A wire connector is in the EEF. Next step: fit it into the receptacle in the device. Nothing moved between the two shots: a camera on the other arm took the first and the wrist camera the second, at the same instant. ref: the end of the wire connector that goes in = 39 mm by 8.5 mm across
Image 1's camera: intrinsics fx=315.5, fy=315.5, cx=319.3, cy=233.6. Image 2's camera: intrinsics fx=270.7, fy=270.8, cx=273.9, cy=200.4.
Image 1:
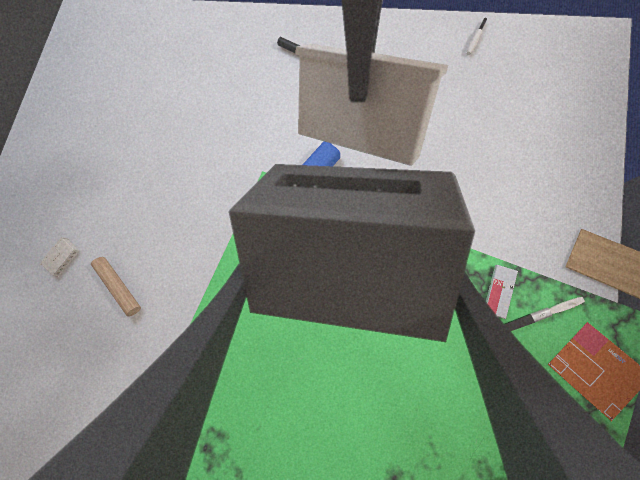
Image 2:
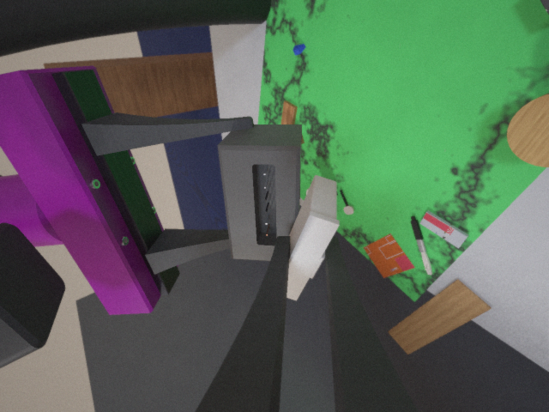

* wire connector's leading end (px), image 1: [356, 144]
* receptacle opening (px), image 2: [265, 208]
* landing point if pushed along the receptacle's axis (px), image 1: [355, 161]
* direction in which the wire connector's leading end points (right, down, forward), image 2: [0.18, -0.57, 0.80]
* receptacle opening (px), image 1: [346, 183]
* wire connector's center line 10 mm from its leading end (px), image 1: [360, 112]
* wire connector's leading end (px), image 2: [308, 216]
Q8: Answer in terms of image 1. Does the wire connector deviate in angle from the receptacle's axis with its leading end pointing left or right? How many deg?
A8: 6.1° left
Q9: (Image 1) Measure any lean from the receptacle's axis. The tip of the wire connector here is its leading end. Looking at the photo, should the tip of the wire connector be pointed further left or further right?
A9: It should be pointed further right.
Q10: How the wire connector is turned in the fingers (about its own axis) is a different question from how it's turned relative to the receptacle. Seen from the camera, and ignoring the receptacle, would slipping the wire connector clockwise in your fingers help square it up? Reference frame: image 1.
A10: No
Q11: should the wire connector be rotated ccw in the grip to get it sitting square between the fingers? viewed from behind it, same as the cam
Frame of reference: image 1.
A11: yes
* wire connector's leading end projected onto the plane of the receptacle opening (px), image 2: [308, 210]
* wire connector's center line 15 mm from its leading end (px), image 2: [304, 242]
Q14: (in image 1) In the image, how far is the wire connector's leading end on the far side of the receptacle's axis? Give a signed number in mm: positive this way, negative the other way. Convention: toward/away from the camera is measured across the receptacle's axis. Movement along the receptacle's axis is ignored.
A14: 18.1
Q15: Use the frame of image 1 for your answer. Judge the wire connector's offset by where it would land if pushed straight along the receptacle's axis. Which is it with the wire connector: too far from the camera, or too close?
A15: Too far from the camera, 18.1 mm.
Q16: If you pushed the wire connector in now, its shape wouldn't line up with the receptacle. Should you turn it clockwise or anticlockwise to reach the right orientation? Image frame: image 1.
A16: Turn it anticlockwise.
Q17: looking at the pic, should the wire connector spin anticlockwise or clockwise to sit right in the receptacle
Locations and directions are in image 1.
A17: anticlockwise
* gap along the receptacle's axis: 5.4 mm
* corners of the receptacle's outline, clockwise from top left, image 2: [251, 164], [275, 164], [276, 245], [256, 244]
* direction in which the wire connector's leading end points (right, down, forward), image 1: [-0.06, 0.79, 0.61]
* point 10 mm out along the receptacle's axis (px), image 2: [261, 220]
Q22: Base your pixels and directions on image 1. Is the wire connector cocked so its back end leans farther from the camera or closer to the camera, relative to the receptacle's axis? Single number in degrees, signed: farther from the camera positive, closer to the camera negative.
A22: -5.6
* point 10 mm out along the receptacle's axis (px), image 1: [346, 147]
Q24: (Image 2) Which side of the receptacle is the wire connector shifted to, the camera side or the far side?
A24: The camera side, 1.8 mm.
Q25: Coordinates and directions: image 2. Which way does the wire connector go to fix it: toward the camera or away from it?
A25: Away from the camera, 1.8 mm.
